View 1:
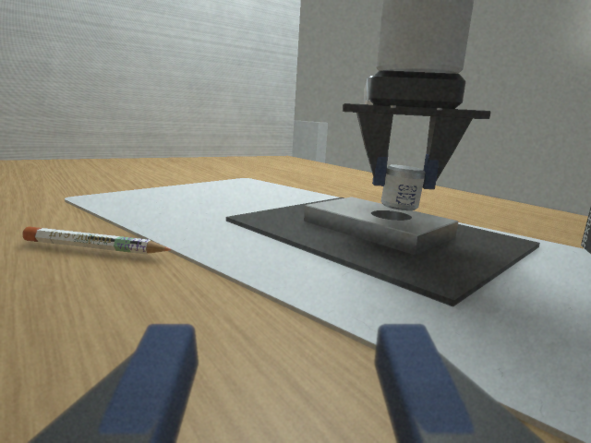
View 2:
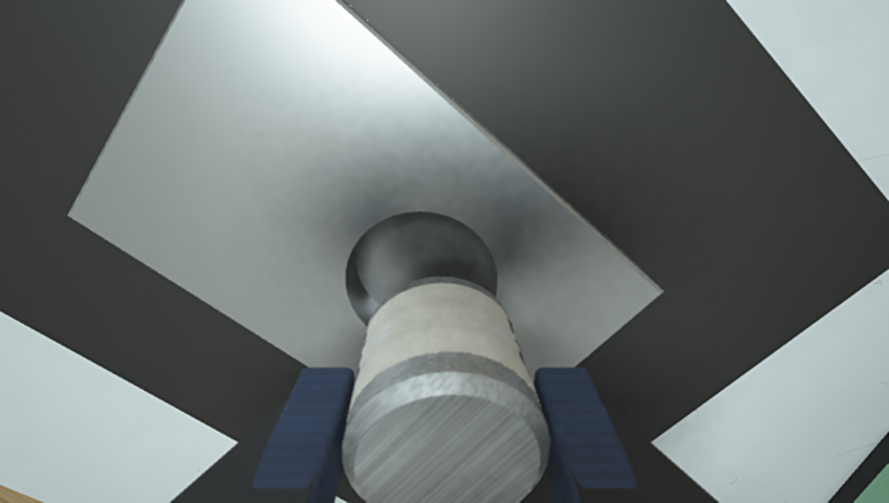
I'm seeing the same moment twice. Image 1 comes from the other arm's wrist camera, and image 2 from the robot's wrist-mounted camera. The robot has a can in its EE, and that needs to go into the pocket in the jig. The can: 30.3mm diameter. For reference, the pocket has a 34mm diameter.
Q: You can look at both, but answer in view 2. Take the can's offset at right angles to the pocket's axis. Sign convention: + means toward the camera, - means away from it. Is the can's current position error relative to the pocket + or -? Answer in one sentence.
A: The error is -.
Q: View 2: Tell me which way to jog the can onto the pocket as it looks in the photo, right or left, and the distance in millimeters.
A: Left, 4.6 millimeters
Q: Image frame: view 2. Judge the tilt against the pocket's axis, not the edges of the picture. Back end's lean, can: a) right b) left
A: a
